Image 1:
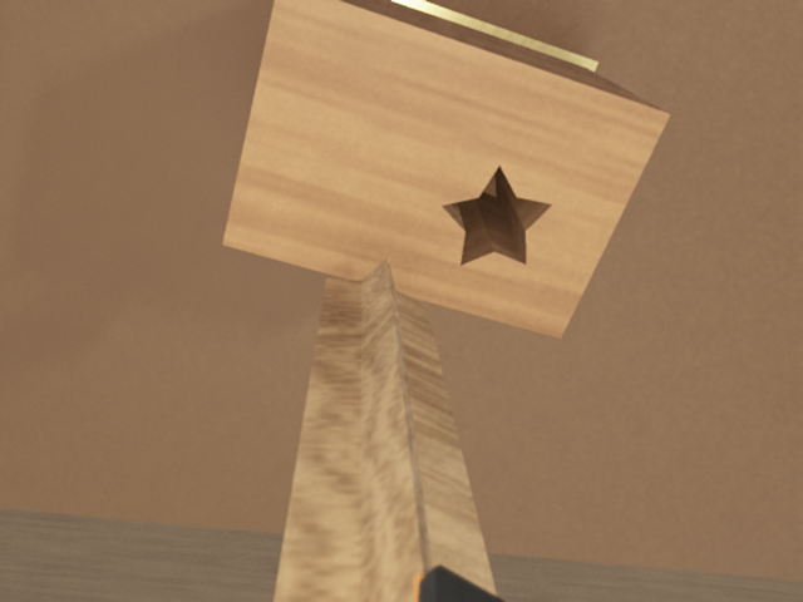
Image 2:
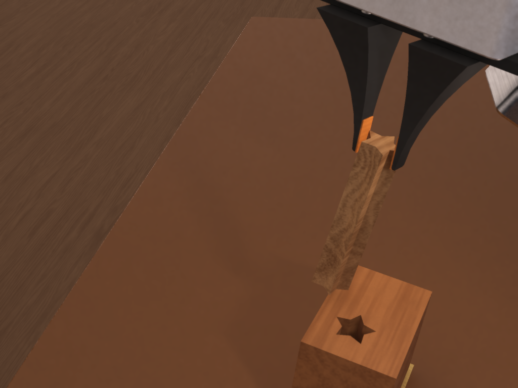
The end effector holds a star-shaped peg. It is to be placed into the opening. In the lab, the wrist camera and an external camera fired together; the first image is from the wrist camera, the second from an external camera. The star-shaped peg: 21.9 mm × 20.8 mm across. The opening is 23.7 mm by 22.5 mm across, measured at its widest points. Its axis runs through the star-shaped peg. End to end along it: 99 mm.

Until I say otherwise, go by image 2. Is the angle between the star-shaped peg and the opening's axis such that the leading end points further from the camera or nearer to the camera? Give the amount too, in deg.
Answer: further, 1 degree
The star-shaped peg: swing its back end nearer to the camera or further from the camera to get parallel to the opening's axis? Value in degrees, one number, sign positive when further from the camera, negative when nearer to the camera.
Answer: 1
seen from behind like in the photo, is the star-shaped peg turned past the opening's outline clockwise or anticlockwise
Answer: clockwise
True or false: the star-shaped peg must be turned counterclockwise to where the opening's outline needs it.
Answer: True
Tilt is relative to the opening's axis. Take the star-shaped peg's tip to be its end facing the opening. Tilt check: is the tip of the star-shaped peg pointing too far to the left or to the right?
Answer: left
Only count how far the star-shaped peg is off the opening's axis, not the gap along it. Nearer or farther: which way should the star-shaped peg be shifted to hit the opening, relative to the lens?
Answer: Nearer
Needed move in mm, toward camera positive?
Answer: 24.5 mm
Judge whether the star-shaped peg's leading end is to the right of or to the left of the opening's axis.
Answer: left
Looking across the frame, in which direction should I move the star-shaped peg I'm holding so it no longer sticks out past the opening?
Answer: To the right.
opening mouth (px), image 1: (496,222)
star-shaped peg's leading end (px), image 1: (372,306)
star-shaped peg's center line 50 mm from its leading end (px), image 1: (376,432)
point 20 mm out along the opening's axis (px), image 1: (511,259)
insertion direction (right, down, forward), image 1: [-0.02, -0.45, 0.89]
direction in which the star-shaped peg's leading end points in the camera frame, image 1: [-0.05, -0.35, 0.93]
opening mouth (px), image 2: (354,328)
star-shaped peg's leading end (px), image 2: (330,281)
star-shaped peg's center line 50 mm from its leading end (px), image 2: (354,216)
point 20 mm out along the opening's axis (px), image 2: (360,301)
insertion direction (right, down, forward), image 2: [-0.11, 0.82, 0.56]
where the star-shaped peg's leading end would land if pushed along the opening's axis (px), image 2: (327,292)
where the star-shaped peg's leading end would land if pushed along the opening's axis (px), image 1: (372,289)
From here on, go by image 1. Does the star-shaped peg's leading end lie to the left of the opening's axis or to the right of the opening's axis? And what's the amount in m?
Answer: left, 0.0287 m
